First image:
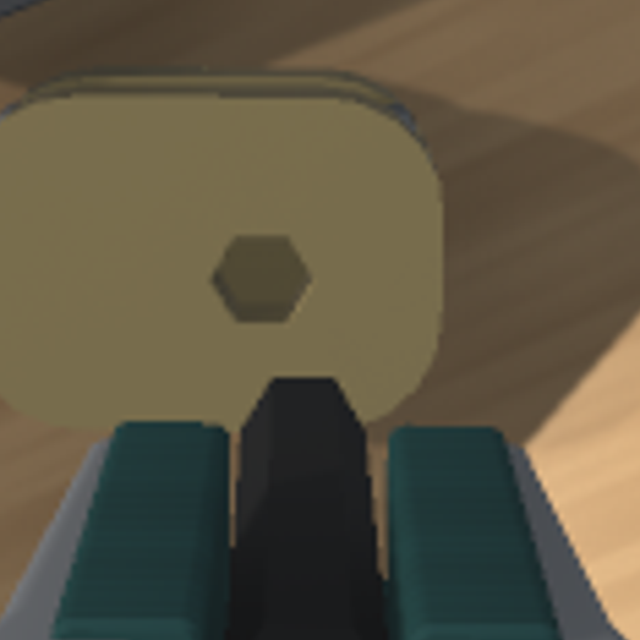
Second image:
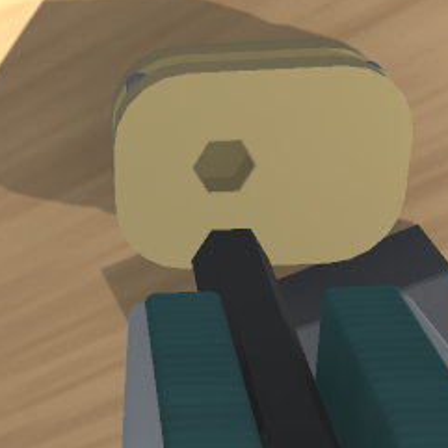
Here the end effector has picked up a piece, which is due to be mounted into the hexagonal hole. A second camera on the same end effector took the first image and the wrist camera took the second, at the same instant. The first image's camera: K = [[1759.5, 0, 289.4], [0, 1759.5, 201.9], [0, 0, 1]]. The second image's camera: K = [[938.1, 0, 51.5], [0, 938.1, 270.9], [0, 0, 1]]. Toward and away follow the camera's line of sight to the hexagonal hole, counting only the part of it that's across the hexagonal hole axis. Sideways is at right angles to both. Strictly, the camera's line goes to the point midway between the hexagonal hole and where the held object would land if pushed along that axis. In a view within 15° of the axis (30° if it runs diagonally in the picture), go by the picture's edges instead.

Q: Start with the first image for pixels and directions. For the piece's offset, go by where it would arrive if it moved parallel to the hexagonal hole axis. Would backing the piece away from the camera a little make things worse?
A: Yes
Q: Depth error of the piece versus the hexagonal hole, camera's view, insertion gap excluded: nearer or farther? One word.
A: farther
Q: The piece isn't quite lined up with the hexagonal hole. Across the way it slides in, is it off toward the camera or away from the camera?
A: away
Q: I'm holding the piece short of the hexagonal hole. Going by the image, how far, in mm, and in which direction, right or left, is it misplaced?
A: 5.2 mm, right
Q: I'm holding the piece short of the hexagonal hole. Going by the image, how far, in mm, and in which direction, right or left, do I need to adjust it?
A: 5.2 mm, left
